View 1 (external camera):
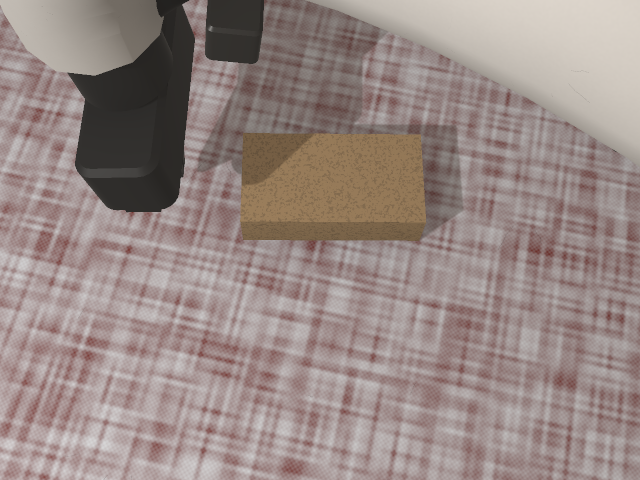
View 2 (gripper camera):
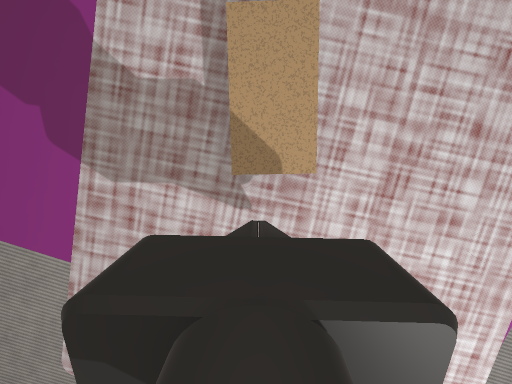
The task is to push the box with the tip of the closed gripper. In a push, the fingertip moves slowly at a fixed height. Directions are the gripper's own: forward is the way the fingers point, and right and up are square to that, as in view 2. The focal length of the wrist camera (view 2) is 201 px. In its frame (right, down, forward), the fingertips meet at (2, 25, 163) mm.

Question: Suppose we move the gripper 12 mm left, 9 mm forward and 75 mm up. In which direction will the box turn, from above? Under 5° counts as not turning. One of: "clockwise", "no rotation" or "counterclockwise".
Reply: clockwise
